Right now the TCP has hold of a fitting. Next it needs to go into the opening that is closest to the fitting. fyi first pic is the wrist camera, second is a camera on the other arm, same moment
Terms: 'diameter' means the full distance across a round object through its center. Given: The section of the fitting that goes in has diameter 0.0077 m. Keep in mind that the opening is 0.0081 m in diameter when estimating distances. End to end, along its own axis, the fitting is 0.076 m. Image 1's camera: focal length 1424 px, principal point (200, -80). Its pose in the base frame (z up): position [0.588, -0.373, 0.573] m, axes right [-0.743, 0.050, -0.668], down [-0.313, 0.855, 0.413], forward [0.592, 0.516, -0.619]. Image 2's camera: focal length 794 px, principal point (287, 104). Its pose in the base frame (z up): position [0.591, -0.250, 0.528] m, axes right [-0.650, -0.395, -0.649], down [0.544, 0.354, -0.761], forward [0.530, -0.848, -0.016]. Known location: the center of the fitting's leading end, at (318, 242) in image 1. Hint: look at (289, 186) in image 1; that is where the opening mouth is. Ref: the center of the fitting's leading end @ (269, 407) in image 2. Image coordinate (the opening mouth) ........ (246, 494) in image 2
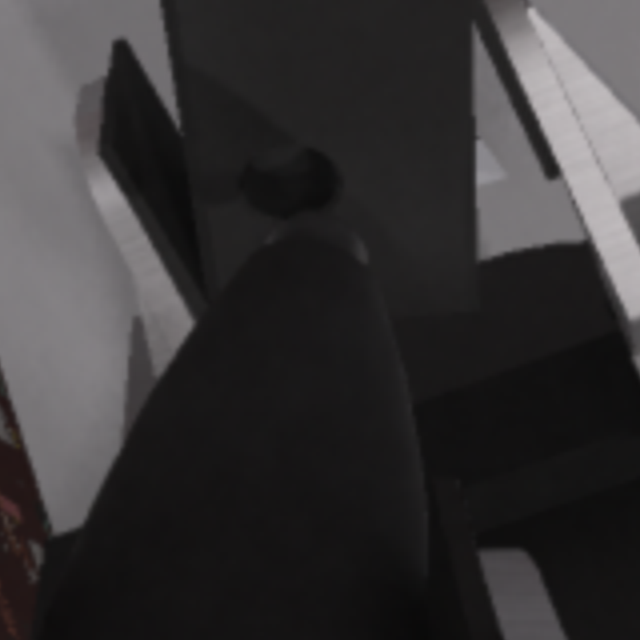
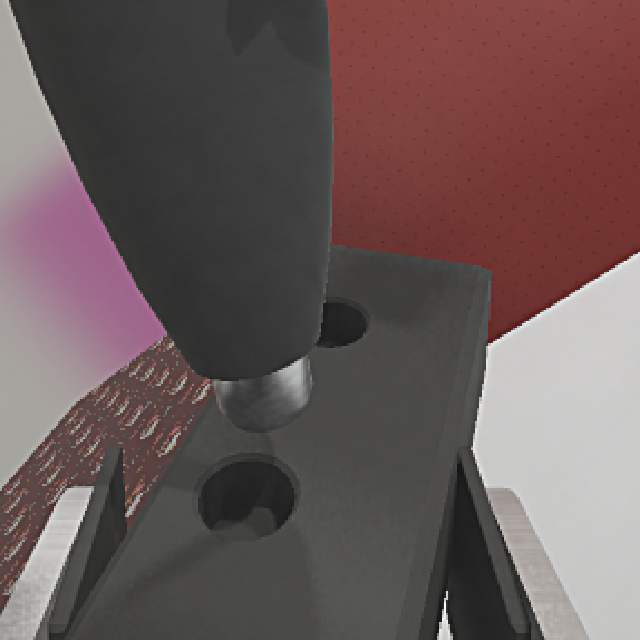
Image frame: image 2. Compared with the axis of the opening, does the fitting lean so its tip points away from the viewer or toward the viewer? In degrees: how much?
toward, 9°

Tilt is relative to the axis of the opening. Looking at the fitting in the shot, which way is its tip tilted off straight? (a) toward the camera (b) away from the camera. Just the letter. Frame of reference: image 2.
a

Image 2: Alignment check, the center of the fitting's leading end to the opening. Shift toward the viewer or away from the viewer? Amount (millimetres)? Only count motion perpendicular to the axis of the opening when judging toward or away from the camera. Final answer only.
toward, 0.6 mm

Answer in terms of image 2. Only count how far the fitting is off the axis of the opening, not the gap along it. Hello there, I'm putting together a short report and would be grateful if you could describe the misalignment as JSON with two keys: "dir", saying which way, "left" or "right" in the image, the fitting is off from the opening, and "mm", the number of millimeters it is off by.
{"dir": "right", "mm": 2.4}

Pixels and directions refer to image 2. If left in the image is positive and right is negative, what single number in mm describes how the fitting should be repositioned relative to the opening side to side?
+2.4 mm
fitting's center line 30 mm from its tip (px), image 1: (255, 573)
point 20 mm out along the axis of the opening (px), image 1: (305, 377)
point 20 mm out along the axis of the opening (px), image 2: (229, 291)
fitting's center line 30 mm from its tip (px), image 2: (184, 43)
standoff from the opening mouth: 8.3 mm
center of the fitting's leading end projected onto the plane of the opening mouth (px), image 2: (274, 485)
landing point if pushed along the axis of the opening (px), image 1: (311, 170)

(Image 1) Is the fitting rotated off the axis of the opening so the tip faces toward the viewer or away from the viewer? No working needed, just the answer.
away

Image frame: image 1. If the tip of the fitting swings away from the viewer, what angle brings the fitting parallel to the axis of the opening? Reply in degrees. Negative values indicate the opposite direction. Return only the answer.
-5

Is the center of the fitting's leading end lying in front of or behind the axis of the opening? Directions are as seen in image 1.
in front
